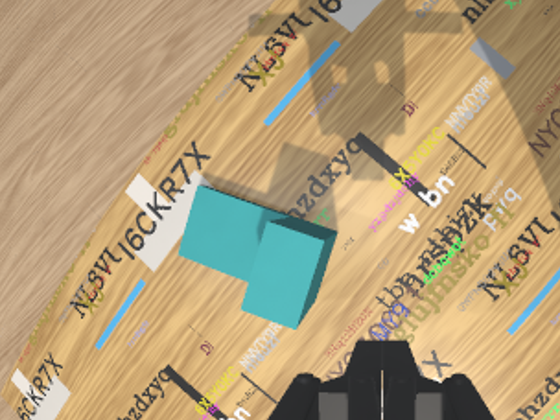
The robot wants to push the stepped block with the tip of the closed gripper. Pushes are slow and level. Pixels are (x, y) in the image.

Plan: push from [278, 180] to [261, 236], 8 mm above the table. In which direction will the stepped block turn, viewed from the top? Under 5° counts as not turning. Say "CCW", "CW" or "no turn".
CCW
